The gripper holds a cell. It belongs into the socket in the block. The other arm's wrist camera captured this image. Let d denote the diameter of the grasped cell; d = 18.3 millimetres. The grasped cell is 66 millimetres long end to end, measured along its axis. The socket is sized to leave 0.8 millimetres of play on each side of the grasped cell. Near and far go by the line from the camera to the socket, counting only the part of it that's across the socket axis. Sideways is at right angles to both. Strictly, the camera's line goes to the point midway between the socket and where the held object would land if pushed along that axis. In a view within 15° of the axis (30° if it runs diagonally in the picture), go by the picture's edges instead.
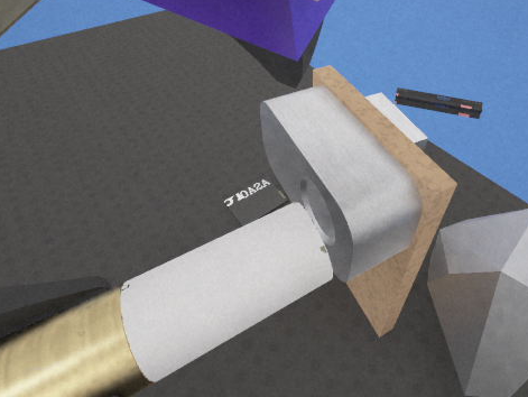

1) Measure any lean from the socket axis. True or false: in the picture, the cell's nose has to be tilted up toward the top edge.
False
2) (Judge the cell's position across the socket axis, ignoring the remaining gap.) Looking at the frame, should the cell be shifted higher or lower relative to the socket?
Higher
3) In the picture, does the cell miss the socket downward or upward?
It misses downward in the picture.
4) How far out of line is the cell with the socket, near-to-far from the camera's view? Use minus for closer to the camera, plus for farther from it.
-29.4 mm
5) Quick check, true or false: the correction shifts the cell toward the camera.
False
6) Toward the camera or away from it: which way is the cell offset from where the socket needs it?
Toward
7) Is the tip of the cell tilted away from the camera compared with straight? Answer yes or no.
no
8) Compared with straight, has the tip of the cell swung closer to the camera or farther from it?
closer
